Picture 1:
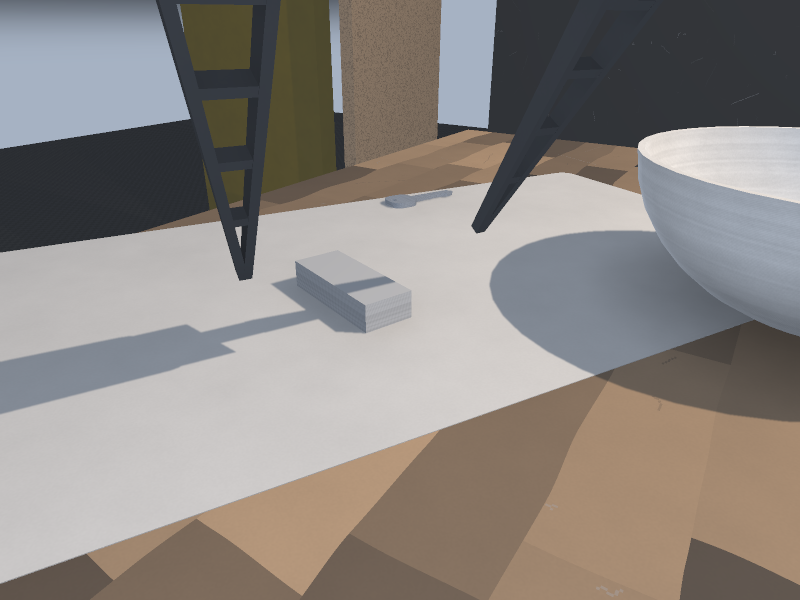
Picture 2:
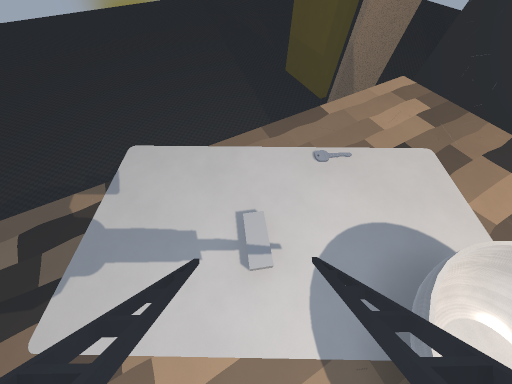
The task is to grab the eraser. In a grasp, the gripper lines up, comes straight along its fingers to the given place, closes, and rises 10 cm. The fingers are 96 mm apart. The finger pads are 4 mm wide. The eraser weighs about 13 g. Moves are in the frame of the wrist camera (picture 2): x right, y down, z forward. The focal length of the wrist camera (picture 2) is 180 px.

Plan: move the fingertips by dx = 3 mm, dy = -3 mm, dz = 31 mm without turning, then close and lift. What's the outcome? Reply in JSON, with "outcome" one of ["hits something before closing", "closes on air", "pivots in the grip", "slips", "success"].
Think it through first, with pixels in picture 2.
Open fingertips: (212, 246) and (305, 245)
Their height above the table: 9 mm
Way in: clear.
The fingers overlap it by 6 mm from their tips.
Width at the pads: 23 mm
Once gripped, the pads press on it about 10° from head-on.
Weight: about 13 g
Center of mass: (257, 239)
The pads can hold that.
Answer: {"outcome": "success"}
